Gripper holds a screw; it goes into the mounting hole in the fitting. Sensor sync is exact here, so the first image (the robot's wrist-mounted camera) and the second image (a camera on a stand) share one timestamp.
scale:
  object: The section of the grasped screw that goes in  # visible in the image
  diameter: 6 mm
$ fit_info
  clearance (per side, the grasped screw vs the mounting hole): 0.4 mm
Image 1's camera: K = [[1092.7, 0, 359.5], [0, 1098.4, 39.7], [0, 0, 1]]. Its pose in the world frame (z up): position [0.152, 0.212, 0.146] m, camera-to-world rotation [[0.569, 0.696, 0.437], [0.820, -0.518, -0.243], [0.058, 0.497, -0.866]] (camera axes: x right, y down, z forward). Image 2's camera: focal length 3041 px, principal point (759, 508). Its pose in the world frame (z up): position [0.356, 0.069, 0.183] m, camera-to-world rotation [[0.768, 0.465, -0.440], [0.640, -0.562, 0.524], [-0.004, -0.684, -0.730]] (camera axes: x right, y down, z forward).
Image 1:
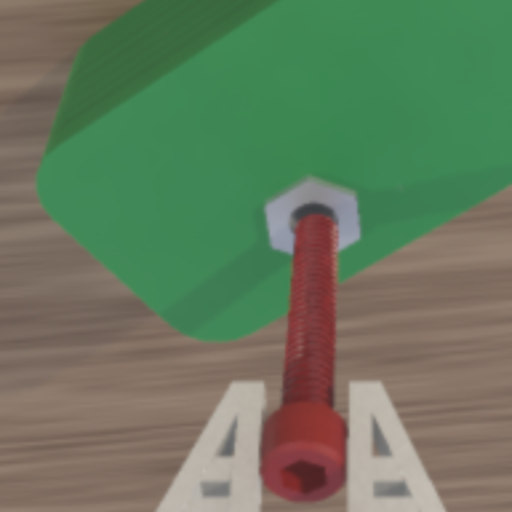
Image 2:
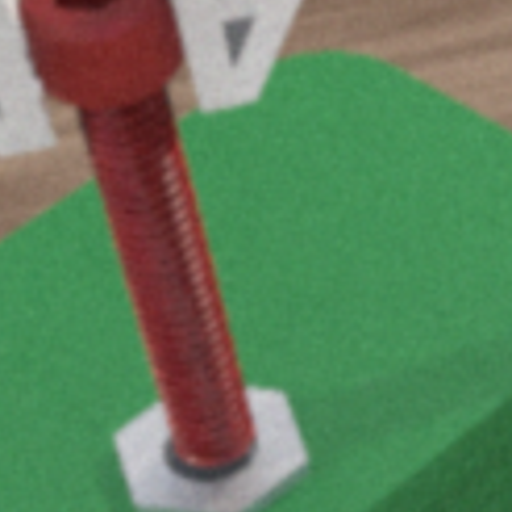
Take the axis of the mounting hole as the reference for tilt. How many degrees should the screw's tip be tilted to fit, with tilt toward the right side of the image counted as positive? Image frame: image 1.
-3°
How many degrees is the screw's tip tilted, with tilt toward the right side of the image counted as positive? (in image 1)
3°
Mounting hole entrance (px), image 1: (313, 222)
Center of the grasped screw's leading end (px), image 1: (316, 230)
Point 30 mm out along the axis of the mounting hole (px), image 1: (319, 396)
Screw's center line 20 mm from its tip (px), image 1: (310, 340)
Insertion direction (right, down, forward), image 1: [-0.06, -0.50, 0.87]
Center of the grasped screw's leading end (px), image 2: (215, 437)
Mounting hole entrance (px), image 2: (210, 447)
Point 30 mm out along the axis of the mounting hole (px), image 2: (146, 112)
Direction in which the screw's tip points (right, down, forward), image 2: [0.06, 0.67, 0.74]
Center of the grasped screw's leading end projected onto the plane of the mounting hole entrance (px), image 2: (217, 450)
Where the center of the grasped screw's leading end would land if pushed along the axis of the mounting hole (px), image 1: (316, 224)
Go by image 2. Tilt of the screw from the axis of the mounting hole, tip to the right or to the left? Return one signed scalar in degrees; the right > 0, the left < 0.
3
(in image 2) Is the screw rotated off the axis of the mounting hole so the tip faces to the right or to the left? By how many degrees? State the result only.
Right, 3 deg
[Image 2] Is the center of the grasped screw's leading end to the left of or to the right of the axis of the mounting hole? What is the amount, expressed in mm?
Right, 0.4 mm
